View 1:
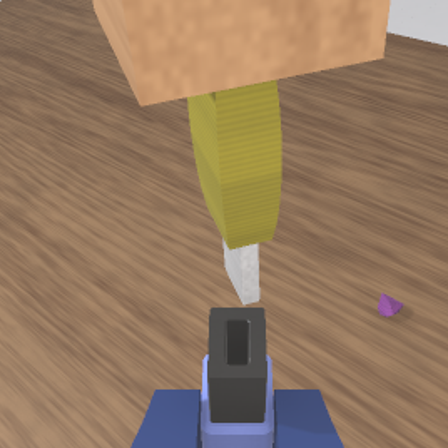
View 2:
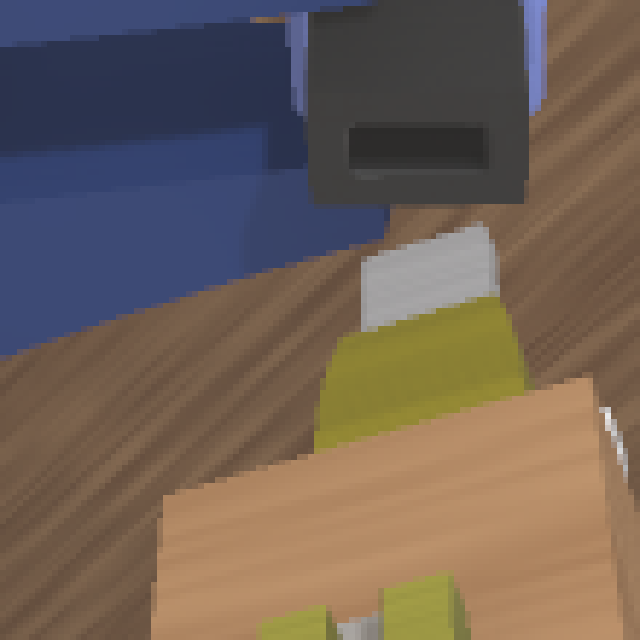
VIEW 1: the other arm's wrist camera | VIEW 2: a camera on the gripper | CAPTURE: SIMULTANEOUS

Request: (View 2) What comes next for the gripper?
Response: Tilt the held fitting's tail end 3° to the far side, pivoting on its tip. Turn it 18° clockwise, as seen from its tail end. Shift the held fitting 0.6 mm left and 0.7 mm to the near side. Then slide it straight in.
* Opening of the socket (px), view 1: (237, 341)
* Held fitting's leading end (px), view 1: (242, 284)
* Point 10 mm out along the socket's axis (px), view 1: (237, 288)
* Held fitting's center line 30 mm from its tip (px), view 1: (227, 40)
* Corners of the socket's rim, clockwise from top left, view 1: (225, 318), (248, 318), (249, 364), (225, 364)
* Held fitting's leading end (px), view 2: (428, 255)
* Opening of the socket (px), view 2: (418, 150)
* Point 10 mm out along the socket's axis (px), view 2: (419, 245)
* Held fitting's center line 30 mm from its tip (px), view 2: (443, 585)
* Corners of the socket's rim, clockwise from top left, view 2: (345, 127), (490, 125), (489, 172), (347, 174)
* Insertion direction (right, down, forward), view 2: [-0.02, -0.77, 0.64]
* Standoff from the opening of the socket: 10.2 mm
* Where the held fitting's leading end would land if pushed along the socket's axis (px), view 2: (427, 158)
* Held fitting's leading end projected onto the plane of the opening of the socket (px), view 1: (241, 338)
